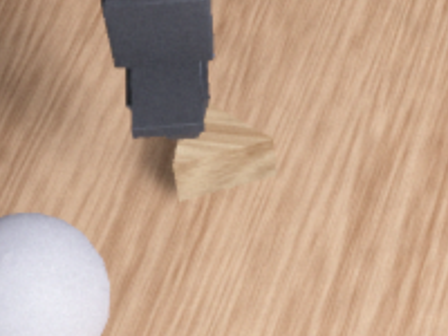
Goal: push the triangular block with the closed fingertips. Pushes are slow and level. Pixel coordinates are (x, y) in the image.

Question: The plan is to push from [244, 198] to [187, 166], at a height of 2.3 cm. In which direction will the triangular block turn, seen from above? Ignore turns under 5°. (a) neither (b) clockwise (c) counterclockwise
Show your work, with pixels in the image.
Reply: In the image, it goes mostly left.
The center of mass is at [214, 150]. Projected to the push's height, it's at [213, 140].
The push's line passes below the center of mass.
Pushing left, below the center of mass, turns it clockwise.
Answer: b
